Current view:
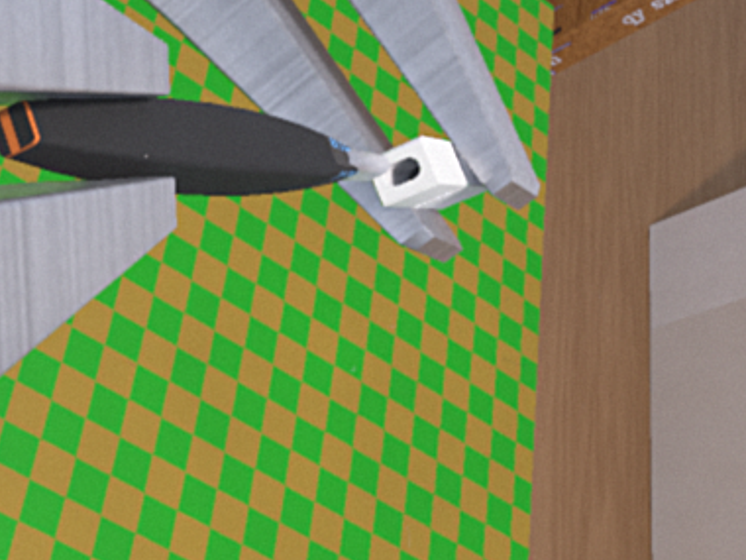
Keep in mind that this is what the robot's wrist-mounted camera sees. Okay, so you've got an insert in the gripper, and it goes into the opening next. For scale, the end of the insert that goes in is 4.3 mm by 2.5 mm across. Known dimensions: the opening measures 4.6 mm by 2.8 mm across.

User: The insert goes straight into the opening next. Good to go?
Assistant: Yes. It's lined up and straight, so slide it straight in.

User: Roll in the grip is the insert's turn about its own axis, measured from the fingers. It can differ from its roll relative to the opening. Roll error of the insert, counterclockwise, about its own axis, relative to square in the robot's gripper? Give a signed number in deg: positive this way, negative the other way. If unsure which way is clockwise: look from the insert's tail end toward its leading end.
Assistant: 21.0

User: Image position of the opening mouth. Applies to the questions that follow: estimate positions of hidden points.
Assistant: [401, 171]

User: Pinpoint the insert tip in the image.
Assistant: [372, 168]

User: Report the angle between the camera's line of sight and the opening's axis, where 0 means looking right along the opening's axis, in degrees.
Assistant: 17.7°

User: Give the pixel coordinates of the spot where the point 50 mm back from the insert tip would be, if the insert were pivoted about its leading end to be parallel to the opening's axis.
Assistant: [171, 145]

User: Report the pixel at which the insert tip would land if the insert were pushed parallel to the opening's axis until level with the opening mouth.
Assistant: [401, 171]
